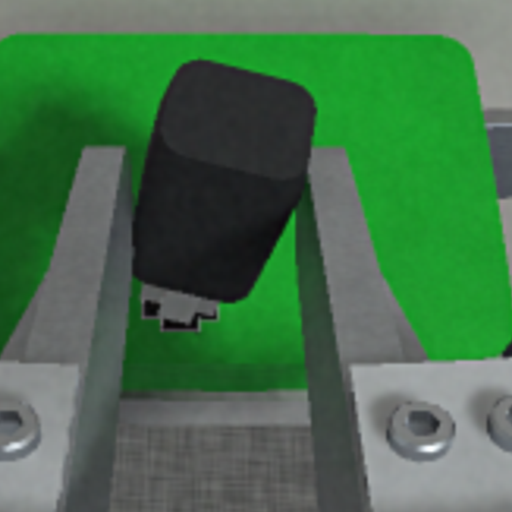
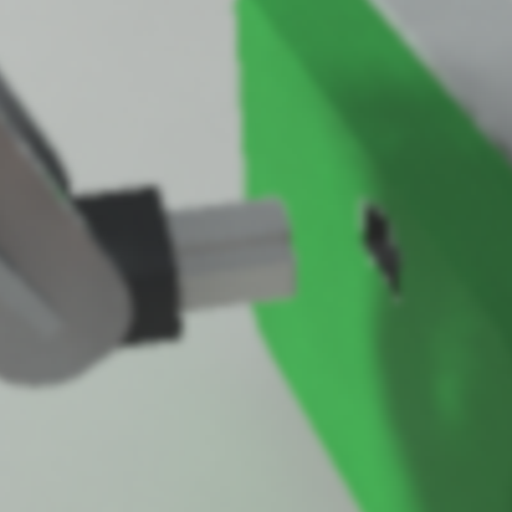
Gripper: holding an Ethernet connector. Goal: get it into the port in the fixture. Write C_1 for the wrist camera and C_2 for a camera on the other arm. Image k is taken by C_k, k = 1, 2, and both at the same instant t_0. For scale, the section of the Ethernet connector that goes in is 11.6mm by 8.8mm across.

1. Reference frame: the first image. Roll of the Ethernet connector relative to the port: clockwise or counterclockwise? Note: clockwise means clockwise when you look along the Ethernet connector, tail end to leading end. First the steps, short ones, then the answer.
Across its leading end, its midline runs from (144, 279) to (216, 297)
Matched to the port, that would run from (143, 285) to (217, 291)
So it's rolled about 10° clockwise
=> Clockwise
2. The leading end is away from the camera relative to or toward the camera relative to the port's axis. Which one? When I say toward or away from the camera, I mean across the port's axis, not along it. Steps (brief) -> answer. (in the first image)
The first image: leading end at (180, 288), port at (180, 297)
The second image: leading end at (288, 246), port at (380, 248)
Let g be the gap along the axis, d the offset away from the first image's camera, and s the offset to the right in the first image
s ≈ 0.1 mm
In the first image it looks 1.4 mm out along the axis: 0.37 g + 0.93 d = 1.4
In the second image it looks 11.5 mm out along the axis: 0.95 g + 0.18 d + 0.27 s = 11.5
Solving: g = 12.8 mm, d = -3.6 mm
=> Toward
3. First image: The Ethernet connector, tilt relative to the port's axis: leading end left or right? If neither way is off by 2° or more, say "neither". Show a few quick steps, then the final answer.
Leading end at (180, 288)
30 mm back along its center line: (211, 200)
If it were straight, that would be at (173, 198)
The difference has a component of 38.0 px right
At about 7.88 px/mm, that's 38.0 / 7.88 = 4.8 mm
Its tail end leans asin(4.8 / 30) = 9° that way, so its leading end points left
=> Left
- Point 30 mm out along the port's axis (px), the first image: (173, 218)
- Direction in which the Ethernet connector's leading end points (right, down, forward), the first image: [-0.16, 0.56, 0.82]
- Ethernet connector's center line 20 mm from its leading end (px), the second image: (132, 267)
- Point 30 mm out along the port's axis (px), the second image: (162, 302)
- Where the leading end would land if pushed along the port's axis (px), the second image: (379, 224)
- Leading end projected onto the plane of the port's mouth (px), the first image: (183, 317)
